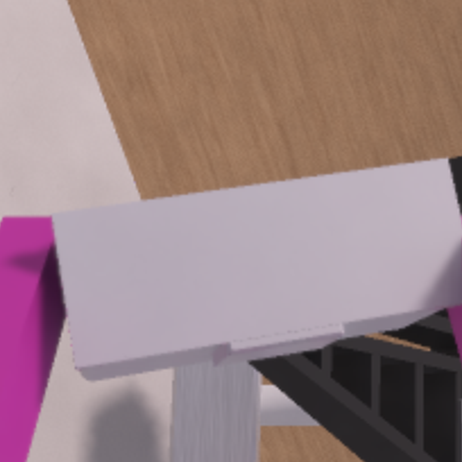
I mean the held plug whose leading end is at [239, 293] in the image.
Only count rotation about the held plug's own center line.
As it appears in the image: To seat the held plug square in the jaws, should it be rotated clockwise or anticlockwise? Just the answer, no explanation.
clockwise
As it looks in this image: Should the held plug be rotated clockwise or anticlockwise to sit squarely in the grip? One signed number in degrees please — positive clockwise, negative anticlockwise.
11
